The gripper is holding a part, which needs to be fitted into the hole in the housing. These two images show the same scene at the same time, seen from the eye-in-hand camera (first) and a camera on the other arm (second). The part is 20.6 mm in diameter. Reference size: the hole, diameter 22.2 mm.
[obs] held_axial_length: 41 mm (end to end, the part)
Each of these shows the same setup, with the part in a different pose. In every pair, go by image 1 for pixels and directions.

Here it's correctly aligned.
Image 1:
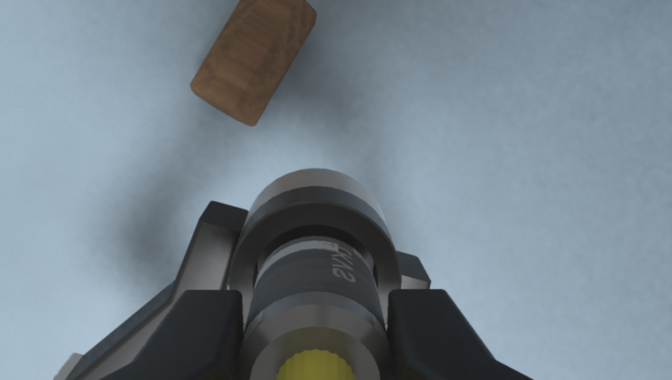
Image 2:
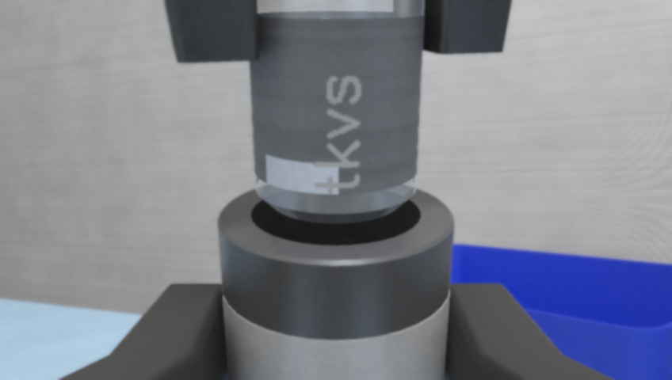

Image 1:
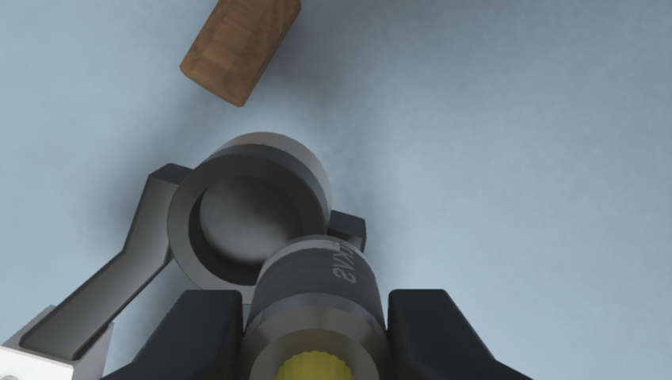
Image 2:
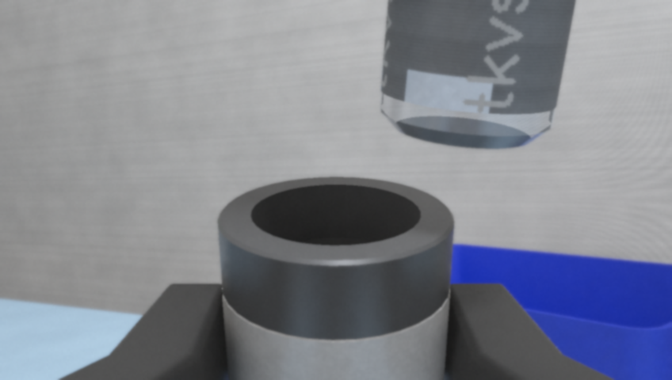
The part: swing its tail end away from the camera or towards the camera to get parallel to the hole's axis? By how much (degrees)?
0 degrees
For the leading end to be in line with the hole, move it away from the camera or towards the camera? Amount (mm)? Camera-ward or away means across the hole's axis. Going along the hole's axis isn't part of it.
towards, 0.7 mm
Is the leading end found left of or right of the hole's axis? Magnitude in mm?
right, 15.5 mm
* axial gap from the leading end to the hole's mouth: 11.1 mm
